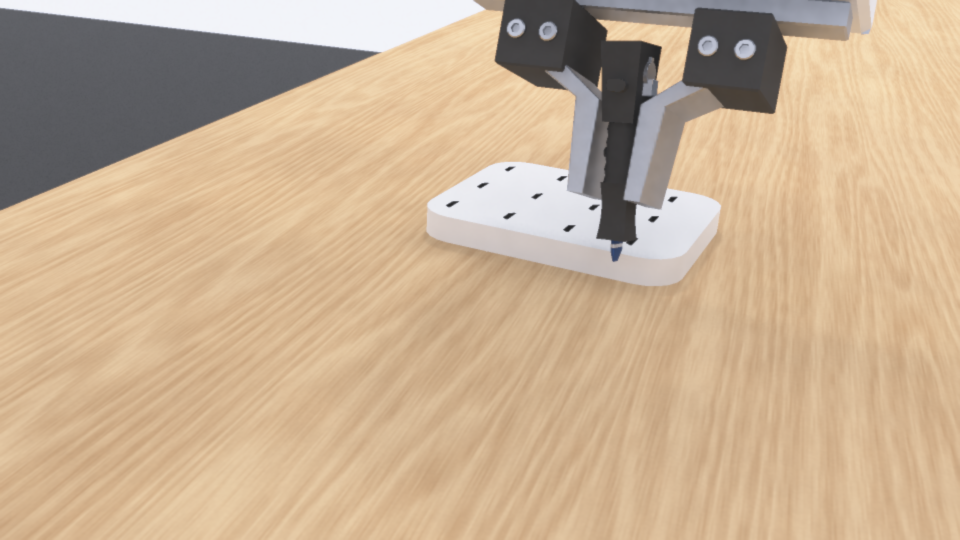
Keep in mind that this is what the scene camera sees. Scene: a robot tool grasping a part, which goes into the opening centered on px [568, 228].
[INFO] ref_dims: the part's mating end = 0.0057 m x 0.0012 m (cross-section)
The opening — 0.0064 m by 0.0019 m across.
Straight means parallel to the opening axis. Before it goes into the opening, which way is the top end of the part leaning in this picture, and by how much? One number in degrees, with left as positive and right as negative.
2°
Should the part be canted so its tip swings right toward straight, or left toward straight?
Left
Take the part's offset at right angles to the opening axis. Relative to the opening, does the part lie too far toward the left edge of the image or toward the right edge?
It lies too far toward the right edge.
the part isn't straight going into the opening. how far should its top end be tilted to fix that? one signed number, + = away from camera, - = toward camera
-14°
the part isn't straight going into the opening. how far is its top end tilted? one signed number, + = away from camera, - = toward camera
+14°
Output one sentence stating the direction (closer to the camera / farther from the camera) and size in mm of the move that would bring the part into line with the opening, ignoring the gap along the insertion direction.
Move it 21.2 mm farther from the camera.
